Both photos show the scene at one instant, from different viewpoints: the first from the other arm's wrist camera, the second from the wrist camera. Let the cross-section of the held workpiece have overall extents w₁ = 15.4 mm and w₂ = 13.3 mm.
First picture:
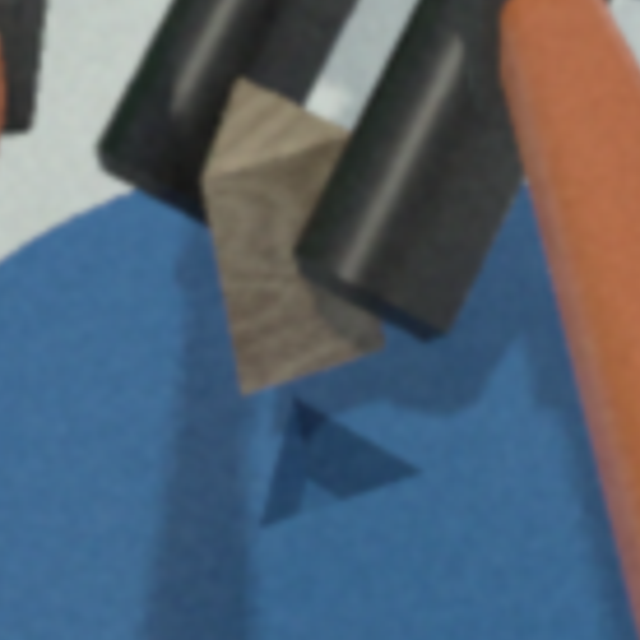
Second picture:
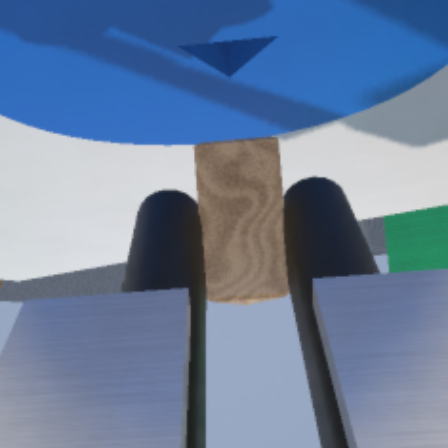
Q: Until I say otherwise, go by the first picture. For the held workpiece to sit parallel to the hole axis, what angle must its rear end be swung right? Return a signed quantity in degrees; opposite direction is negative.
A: 0
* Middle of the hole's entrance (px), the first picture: [325, 464]
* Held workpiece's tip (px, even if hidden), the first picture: [300, 348]
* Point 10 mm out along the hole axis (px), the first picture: [314, 397]
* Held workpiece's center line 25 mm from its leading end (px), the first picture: [270, 159]
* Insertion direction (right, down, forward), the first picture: [0.14, 0.85, 0.50]
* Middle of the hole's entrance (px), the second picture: [228, 54]
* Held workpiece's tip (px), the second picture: [235, 145]
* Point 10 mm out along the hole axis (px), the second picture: [232, 104]
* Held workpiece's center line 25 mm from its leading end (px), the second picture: [246, 277]
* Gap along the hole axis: 18 mm
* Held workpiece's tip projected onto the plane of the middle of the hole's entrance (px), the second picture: [228, 56]
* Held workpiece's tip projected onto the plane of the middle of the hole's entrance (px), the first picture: [320, 469]

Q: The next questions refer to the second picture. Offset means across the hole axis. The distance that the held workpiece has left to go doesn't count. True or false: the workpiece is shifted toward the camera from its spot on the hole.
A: False

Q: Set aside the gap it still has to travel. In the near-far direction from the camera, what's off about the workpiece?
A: It's too far from the camera.
